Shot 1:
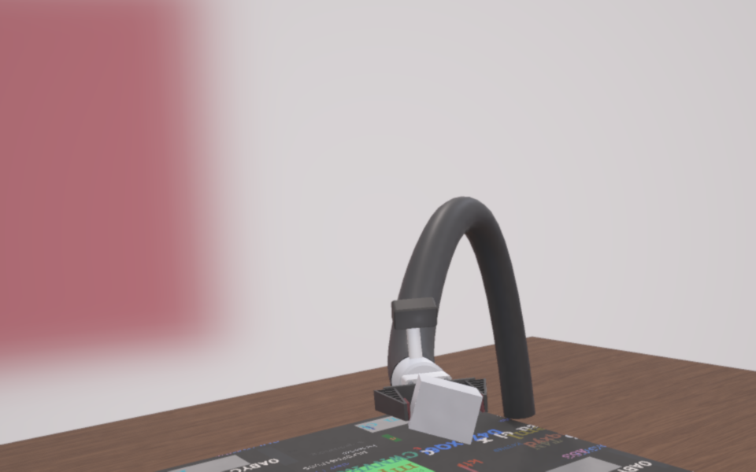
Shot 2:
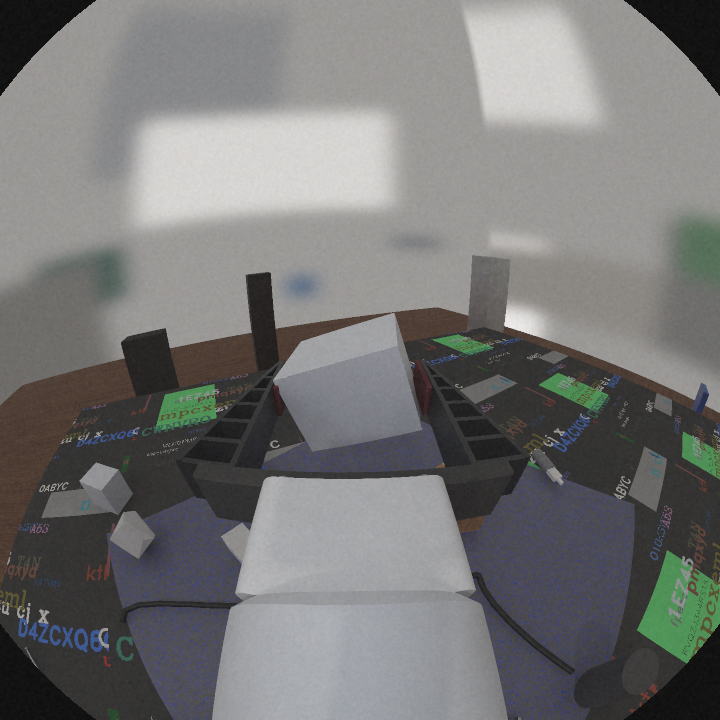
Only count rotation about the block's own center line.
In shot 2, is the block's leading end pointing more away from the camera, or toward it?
away

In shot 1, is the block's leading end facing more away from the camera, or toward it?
toward

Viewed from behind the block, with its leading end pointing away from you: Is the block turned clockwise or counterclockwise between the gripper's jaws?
counterclockwise
